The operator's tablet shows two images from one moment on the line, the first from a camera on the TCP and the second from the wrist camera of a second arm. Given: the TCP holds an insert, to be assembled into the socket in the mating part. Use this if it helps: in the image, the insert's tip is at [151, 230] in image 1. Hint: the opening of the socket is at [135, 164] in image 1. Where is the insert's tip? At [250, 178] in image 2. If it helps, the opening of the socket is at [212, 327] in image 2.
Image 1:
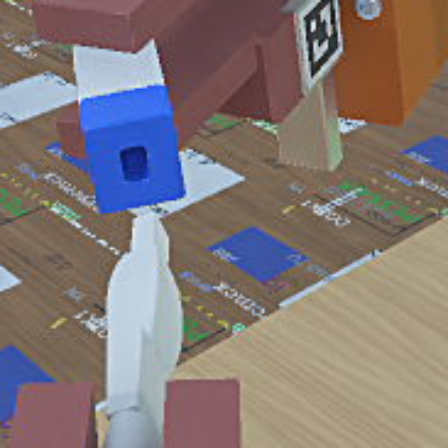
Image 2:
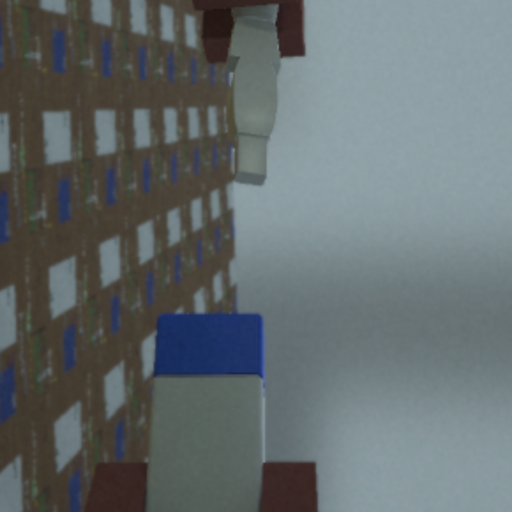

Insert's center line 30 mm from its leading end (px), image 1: [136, 424]
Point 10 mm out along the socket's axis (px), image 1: [143, 207]
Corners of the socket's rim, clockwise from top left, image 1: [119, 150], [145, 145], [151, 179], [125, 184]
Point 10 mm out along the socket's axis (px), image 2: [215, 257]
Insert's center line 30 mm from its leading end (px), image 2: [253, 32]
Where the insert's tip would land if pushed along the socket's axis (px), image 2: [248, 326]
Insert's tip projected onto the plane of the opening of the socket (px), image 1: [133, 133]
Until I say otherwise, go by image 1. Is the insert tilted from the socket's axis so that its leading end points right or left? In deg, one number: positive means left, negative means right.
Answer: -9
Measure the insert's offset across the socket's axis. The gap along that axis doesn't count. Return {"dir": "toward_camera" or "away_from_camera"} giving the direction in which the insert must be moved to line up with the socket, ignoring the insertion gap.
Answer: {"dir": "away_from_camera"}
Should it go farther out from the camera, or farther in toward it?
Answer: Farther out from the camera, 4.7 mm.
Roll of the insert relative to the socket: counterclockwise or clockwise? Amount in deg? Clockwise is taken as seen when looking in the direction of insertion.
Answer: Counterclockwise, 14°
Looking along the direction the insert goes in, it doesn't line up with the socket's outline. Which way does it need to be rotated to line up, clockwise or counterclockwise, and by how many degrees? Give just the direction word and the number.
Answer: clockwise 14
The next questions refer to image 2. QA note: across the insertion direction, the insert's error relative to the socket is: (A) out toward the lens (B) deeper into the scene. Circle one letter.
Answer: A
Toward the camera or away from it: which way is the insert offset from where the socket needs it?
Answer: Toward
